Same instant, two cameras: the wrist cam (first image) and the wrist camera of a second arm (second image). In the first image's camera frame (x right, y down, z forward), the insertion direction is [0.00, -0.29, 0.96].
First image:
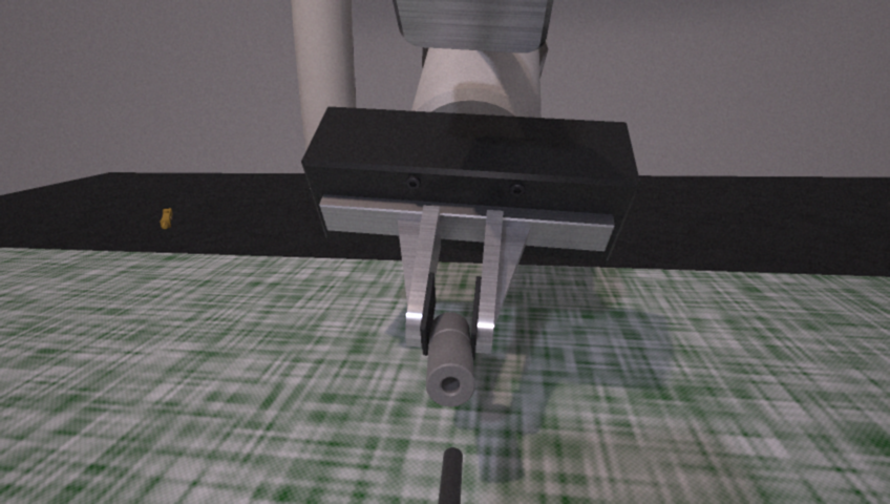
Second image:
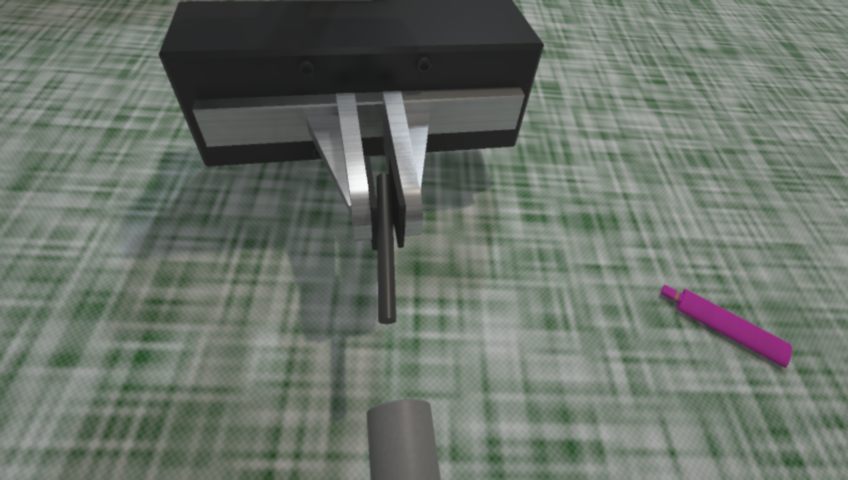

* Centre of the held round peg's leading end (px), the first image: (453, 455)
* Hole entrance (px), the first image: (450, 386)
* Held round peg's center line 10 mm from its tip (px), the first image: (450, 492)
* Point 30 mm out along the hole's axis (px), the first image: (451, 481)
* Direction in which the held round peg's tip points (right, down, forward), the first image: [0.07, -0.23, 0.97]
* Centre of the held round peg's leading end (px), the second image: (387, 321)
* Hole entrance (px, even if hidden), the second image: (398, 407)
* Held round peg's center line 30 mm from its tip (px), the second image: (384, 207)
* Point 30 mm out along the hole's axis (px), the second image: (384, 268)
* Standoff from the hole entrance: 19 mm
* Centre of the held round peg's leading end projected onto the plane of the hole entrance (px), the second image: (396, 411)
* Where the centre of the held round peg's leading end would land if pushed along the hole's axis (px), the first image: (452, 400)

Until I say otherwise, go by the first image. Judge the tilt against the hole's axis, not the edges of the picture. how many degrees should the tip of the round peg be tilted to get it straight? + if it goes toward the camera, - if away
+4°

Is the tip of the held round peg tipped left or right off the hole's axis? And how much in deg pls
Right, 4 degrees

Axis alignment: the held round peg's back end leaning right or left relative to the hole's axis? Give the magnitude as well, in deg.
Left, 4 degrees

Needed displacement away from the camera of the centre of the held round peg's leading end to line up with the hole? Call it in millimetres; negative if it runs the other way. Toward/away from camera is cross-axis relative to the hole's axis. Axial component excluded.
-4

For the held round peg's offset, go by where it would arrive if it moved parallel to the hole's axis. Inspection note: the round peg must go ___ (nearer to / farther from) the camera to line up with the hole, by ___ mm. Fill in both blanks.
Nearer to, 4 mm
